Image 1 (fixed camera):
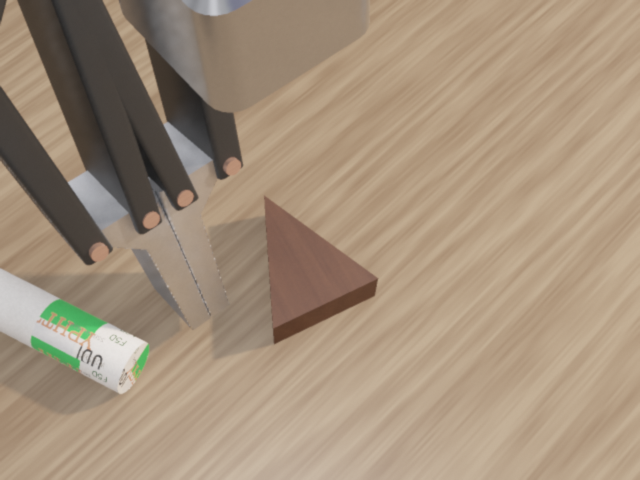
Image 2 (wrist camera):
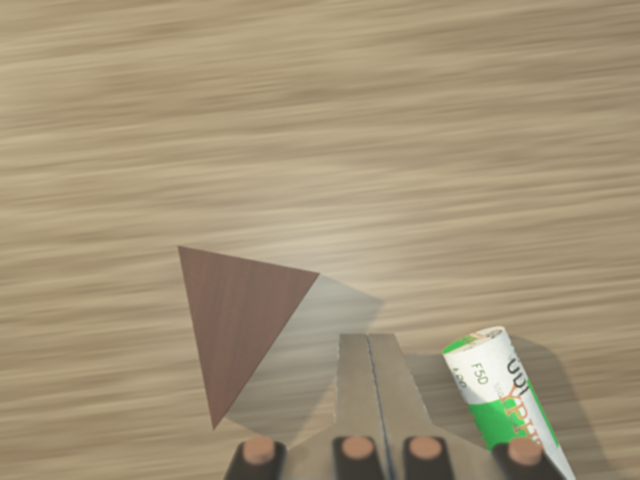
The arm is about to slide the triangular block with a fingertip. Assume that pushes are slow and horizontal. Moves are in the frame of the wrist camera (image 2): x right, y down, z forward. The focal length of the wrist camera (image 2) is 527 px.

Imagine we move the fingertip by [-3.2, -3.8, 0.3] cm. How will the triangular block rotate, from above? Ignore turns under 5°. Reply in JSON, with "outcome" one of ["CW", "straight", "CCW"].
{"outcome": "CCW"}

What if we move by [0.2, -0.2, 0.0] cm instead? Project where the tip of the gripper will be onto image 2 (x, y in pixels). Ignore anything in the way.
[375, 366]
